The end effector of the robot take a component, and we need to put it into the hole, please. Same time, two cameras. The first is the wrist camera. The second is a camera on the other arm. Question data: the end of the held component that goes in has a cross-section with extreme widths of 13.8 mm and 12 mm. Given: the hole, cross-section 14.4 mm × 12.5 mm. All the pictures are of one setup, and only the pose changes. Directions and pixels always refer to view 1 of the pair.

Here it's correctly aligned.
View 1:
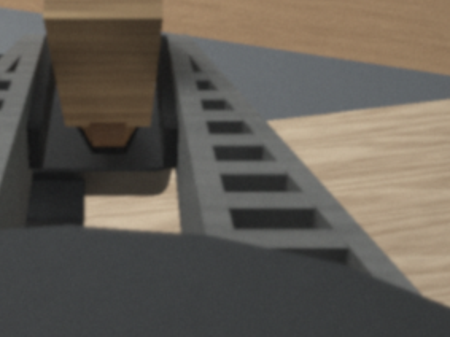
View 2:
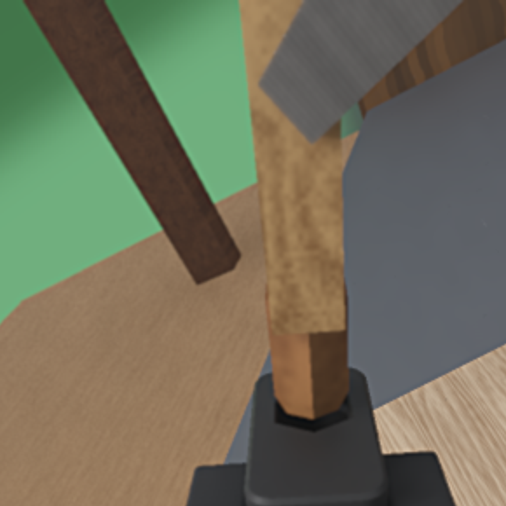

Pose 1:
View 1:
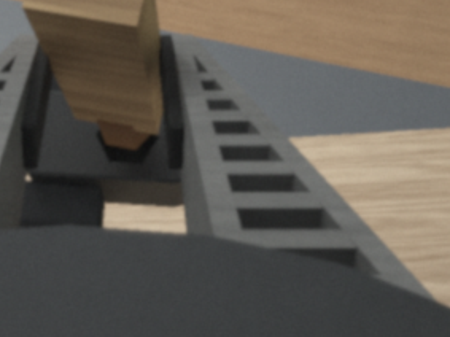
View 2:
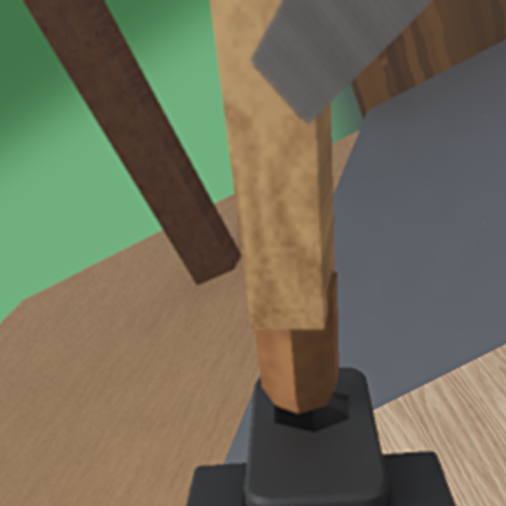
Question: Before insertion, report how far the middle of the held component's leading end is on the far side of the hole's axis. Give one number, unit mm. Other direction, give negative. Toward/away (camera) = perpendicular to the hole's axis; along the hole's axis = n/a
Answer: 1.5
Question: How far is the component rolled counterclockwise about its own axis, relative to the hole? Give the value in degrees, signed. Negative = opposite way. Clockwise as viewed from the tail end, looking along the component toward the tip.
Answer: -8.6
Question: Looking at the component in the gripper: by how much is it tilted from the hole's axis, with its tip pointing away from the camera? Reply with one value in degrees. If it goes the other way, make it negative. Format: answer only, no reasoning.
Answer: -0.5
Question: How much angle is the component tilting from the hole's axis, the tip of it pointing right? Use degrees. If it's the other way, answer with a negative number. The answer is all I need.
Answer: 2.3
